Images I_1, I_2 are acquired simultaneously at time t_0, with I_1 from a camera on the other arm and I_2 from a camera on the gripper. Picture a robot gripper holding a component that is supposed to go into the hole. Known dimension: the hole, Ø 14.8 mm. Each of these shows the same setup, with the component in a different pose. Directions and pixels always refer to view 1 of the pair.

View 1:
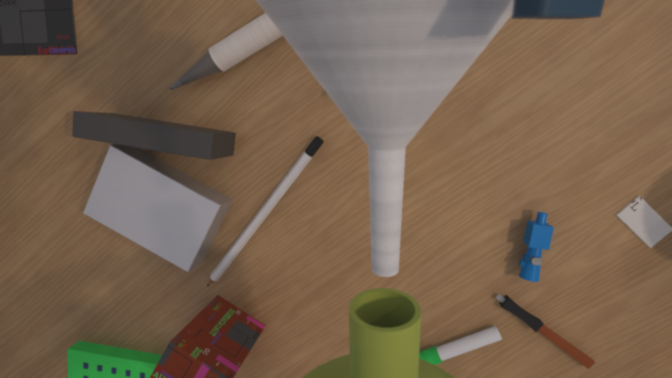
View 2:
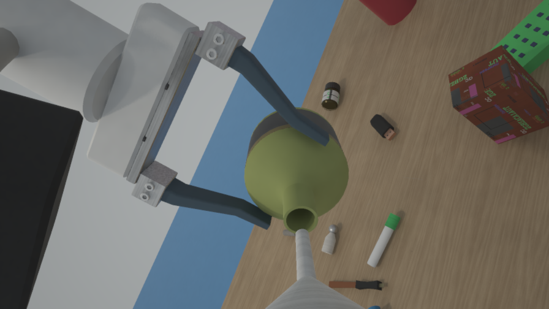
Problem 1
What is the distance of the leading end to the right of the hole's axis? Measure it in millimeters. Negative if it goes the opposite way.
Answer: 0.0
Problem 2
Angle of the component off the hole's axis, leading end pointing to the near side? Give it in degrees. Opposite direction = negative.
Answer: 0
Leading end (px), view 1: (385, 269)

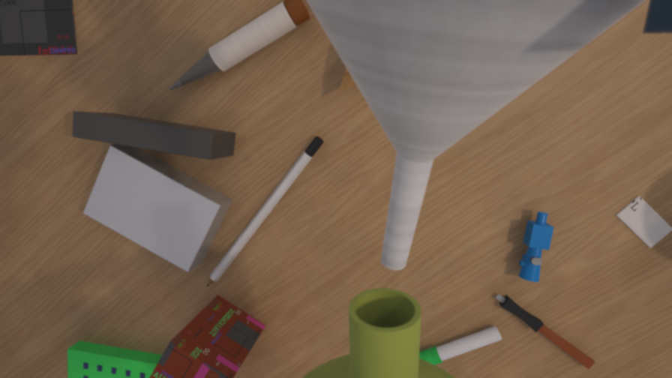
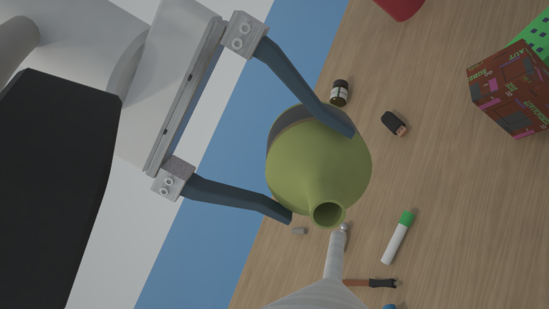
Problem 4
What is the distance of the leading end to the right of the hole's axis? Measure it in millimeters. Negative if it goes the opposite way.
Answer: 2.0
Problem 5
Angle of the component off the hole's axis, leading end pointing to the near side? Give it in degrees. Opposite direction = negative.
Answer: -11
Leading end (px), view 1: (393, 261)

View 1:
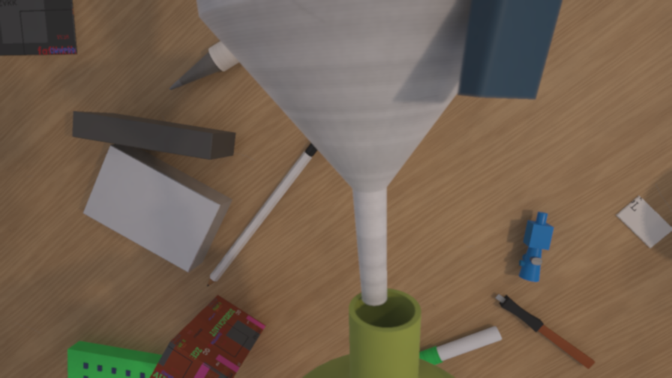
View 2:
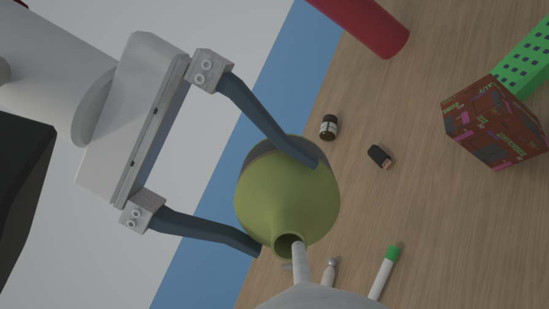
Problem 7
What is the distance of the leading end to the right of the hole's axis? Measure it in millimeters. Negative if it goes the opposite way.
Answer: -2.5
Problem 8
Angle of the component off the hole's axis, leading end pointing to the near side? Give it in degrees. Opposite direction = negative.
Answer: 0
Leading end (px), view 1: (374, 298)

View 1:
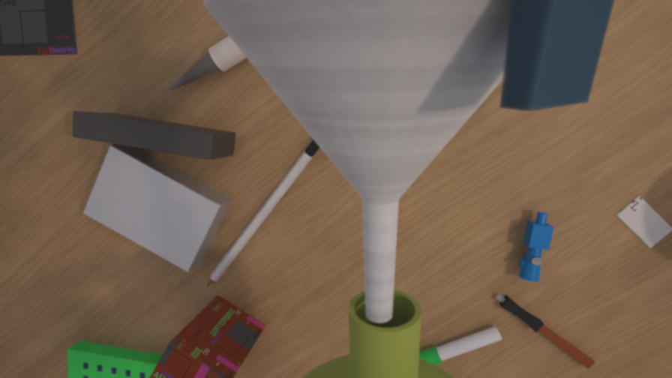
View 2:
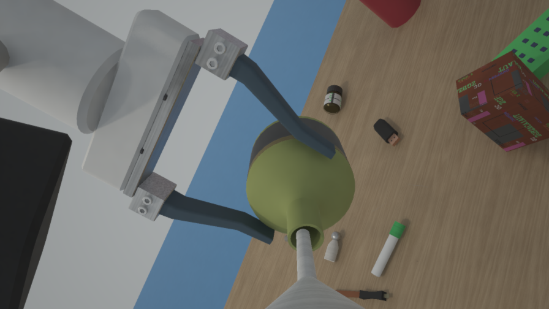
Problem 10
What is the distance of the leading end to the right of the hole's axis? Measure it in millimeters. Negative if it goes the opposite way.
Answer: -1.3
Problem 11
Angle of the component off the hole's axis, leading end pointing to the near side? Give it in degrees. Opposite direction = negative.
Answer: 0
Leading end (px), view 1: (379, 314)

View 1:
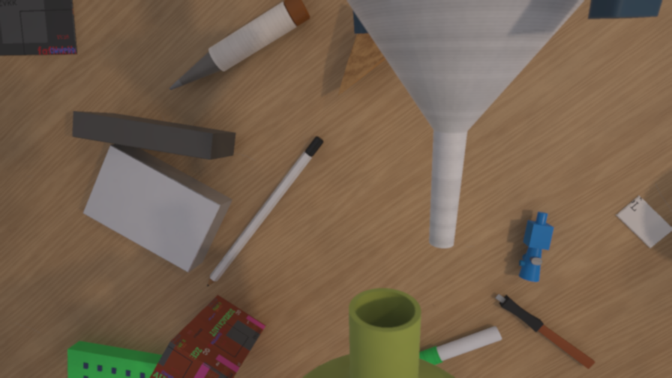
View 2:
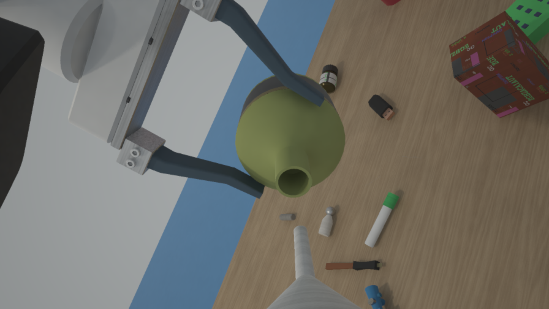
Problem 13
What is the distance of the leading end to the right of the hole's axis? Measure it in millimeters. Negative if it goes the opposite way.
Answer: 13.4
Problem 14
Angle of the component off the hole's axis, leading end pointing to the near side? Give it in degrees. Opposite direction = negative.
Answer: 1
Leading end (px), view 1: (441, 242)

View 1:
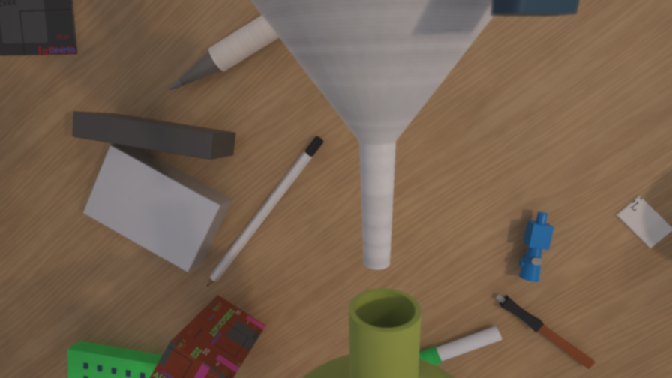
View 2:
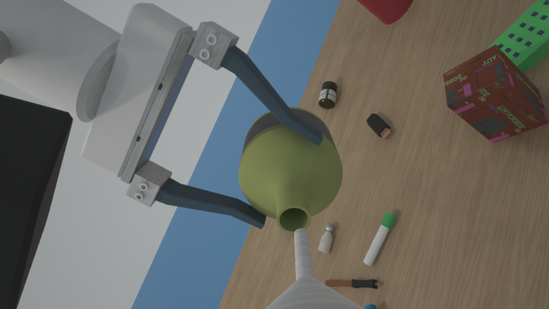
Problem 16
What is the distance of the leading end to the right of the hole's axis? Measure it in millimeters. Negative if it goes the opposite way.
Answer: -2.0
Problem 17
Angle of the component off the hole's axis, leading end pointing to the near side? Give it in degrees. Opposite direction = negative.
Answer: 0
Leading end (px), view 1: (376, 262)
